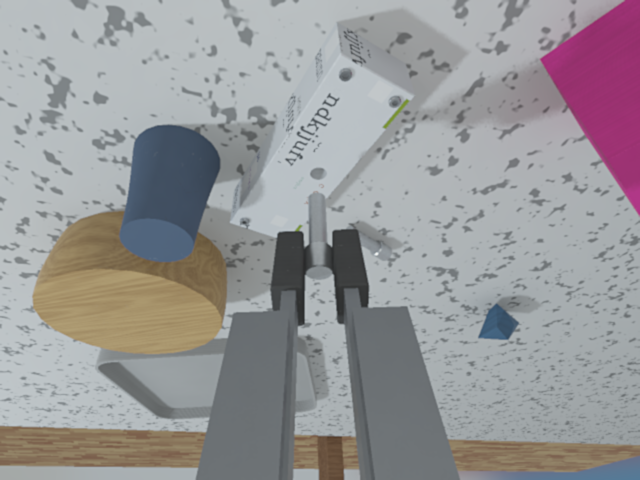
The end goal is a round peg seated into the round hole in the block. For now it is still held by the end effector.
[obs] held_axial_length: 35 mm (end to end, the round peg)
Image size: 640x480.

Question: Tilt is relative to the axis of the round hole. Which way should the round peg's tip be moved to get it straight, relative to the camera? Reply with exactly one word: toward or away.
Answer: away
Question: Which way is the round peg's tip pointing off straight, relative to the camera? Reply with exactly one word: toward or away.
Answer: toward
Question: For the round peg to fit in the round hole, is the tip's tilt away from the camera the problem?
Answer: No
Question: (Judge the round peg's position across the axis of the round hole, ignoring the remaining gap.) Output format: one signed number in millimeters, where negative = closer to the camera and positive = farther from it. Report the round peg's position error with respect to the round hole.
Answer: -6.1
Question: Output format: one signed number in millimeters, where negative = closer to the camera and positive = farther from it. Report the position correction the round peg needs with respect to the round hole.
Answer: 6.1
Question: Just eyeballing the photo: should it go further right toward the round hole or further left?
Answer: It should go further right.
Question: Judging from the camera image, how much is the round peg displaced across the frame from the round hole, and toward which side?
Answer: 1.3 mm toward the left
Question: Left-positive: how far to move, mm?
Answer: -1.3 mm
